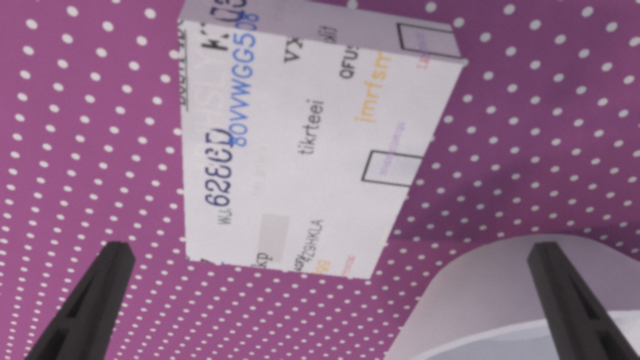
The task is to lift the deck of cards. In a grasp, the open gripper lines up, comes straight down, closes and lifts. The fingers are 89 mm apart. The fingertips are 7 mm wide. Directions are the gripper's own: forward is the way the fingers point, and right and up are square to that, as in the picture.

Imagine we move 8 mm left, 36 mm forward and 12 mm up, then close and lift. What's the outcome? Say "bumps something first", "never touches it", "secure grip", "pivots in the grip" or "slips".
secure grip
